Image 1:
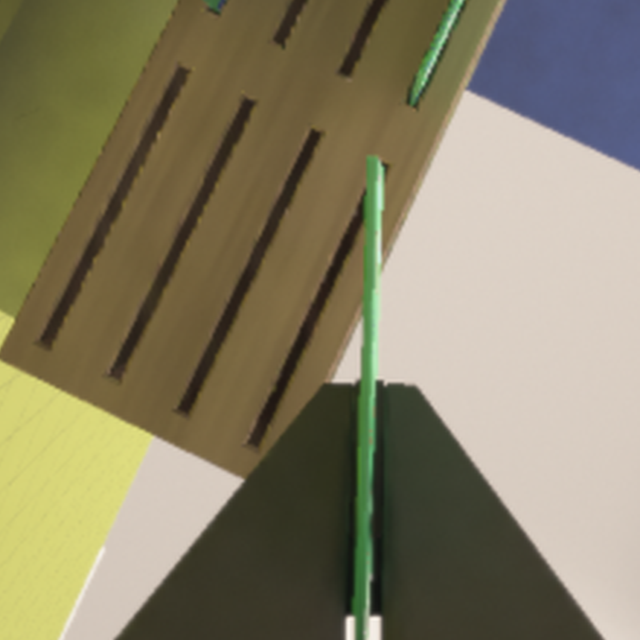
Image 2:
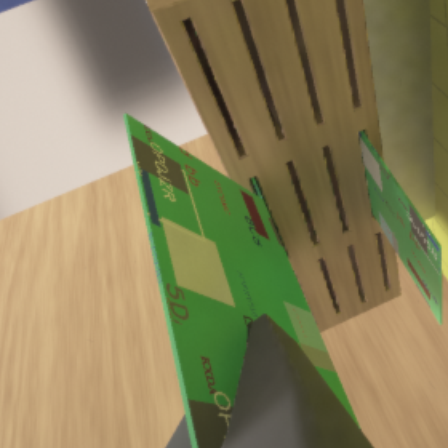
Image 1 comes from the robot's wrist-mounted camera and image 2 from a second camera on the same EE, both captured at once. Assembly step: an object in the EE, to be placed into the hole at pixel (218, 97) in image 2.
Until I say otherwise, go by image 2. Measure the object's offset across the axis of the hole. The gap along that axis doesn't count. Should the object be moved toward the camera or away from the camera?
toward the camera
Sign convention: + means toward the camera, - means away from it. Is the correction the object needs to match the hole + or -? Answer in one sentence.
The correction is +.
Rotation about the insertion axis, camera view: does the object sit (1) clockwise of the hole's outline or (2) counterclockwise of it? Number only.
2
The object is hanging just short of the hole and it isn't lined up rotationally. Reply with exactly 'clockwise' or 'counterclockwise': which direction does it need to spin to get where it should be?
clockwise
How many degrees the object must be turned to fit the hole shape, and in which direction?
24° clockwise
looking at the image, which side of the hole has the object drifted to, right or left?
left
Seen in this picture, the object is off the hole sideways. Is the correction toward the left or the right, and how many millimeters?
Toward the right, 11 mm
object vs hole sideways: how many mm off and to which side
11 mm, left
